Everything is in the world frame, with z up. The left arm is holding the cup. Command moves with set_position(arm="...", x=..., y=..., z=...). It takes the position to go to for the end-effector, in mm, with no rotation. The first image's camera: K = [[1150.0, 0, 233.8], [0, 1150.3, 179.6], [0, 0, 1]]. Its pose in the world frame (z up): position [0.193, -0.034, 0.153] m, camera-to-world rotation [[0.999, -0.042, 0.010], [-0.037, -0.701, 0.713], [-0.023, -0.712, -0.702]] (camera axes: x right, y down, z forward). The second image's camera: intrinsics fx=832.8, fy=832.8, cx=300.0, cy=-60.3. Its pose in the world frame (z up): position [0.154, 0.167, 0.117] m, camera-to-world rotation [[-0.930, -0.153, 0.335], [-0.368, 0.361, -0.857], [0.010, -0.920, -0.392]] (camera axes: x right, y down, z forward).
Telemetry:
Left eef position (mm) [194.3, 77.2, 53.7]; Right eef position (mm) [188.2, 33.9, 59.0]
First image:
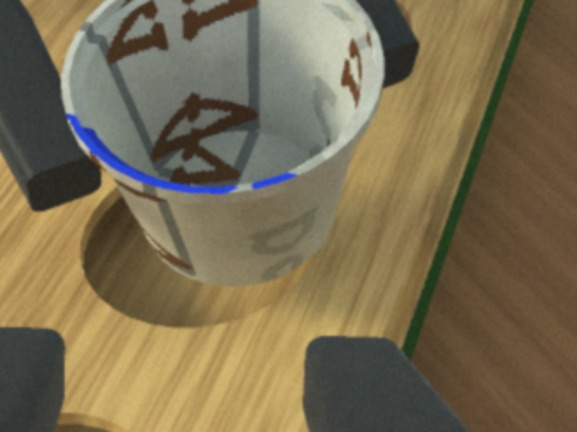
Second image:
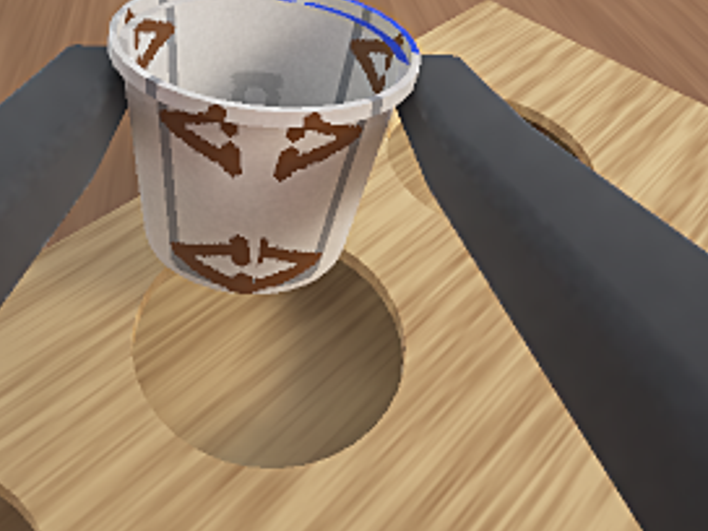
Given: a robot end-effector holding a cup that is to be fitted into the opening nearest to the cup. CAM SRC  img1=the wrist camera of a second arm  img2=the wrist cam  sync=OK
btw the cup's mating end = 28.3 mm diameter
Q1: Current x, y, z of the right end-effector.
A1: [188.2, 33.9, 59.0]
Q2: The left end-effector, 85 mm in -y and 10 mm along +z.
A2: set_position(arm="left", x=194.3, y=-7.8, z=63.7)
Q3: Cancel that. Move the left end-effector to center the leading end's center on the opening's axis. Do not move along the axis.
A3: set_position(arm="left", x=187.2, y=83.3, z=52.9)
